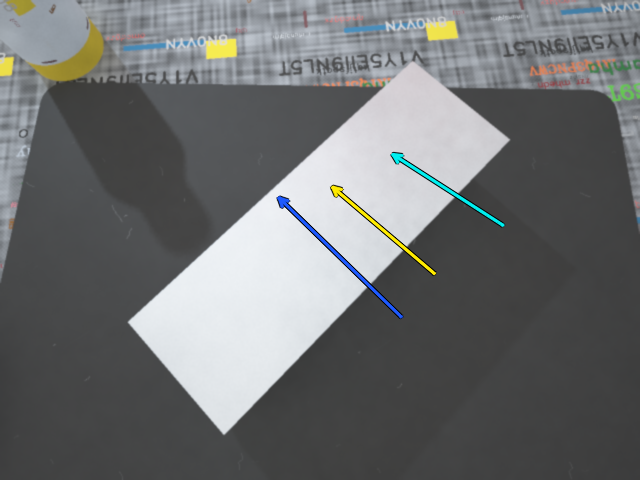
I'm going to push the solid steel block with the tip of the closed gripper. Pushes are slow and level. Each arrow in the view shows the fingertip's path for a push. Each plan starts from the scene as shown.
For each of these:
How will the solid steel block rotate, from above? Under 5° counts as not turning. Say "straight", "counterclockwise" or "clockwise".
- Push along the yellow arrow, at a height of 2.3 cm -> counterclockwise
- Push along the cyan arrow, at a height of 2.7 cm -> counterclockwise
